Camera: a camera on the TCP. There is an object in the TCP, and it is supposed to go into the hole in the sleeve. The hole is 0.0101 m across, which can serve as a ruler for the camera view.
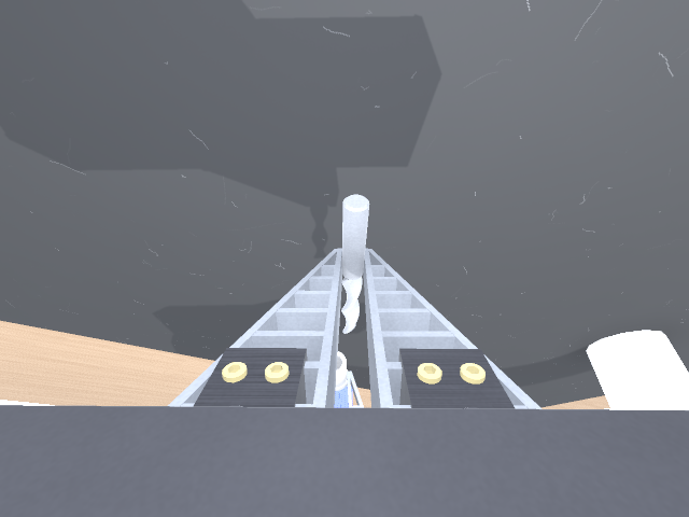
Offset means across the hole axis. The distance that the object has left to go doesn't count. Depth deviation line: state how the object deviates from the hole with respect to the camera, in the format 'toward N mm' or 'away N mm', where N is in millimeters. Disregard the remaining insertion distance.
away 3.2 mm
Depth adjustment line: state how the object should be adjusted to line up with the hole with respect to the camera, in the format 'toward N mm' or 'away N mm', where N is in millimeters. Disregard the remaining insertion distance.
toward 3.2 mm
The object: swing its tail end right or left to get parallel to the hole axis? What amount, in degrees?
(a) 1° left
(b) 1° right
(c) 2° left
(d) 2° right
c
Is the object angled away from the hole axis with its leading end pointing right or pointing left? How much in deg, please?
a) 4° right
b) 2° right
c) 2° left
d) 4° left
c
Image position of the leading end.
(349, 327)
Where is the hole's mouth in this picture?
(334, 361)
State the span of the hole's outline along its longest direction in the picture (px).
16 px
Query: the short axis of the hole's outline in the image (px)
15 px
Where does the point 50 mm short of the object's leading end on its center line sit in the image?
(352, 270)
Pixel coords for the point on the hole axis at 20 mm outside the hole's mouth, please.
(332, 347)
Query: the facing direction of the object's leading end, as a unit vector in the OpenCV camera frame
[-0.02, 0.66, 0.75]
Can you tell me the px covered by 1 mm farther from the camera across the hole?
1.5
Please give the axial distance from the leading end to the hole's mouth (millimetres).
35.6 mm
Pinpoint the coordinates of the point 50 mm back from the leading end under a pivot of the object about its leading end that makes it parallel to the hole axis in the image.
(348, 271)
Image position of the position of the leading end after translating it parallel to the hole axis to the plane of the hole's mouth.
(349, 355)
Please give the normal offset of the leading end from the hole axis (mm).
10.6 mm
